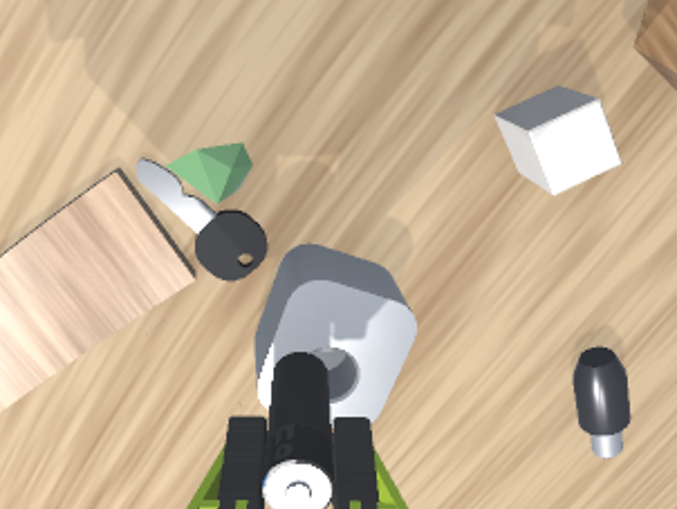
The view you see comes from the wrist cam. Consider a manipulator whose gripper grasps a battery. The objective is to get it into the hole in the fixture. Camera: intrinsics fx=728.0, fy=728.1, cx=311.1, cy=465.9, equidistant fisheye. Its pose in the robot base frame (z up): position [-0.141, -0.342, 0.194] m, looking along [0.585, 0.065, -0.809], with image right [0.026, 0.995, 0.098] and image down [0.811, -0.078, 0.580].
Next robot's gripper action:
Swing the battery's rear end 5° right and 3° farther from the camera, pivoting on its tip. Move the battery 6.9 mm right and 3.0 mm farther from the camera. Then slide it straight in.

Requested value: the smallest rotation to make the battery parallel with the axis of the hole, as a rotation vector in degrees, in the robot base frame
[-5, 2, 0]

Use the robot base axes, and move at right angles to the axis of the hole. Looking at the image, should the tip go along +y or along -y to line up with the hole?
+y

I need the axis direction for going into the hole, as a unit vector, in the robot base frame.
[0.00, 0.00, -1.00]

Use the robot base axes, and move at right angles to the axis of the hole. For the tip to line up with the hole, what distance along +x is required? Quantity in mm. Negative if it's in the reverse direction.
1.9

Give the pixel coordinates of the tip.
(300, 376)

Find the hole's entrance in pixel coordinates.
(327, 376)

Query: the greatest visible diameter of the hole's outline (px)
59

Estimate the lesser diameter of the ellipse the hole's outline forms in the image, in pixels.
51

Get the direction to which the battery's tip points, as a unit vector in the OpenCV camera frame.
[-0.01, -0.55, 0.83]

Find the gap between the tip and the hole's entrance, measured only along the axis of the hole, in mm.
2.5

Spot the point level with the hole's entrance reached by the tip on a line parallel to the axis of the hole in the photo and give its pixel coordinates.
(299, 371)

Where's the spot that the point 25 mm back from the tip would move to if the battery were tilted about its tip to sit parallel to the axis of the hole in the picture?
(309, 429)

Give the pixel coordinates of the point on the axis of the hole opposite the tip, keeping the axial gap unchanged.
(328, 380)

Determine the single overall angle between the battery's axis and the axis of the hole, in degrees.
6
